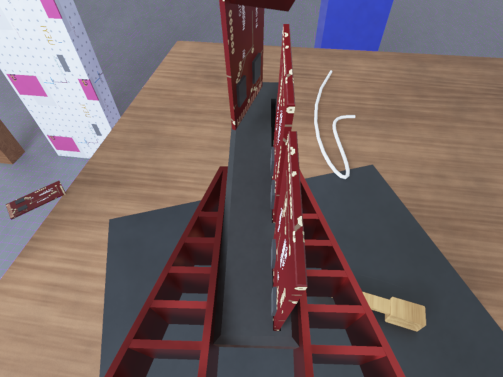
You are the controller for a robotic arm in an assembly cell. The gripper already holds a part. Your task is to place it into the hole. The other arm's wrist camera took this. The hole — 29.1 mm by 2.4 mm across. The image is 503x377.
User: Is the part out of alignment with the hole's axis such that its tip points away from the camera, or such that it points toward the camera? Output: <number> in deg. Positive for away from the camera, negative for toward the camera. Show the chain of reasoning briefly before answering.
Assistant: Tip at (248, 107)
30 mm back along its center line: (246, 39)
If it were straight, that would be at (246, 39)
The difference has a component of 0.0 px away from the camera
At about 1.78 px/mm, that's 0.0 / 1.78 = 0.0 mm
Its rear end leans asin(0.0 / 30) = 0° that way
=> 0
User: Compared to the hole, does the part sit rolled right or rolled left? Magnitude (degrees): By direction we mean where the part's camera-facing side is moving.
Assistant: Left, 22°
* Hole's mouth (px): (273, 121)
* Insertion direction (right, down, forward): [0.01, 0.52, 0.86]
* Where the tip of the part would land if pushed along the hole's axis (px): (248, 121)
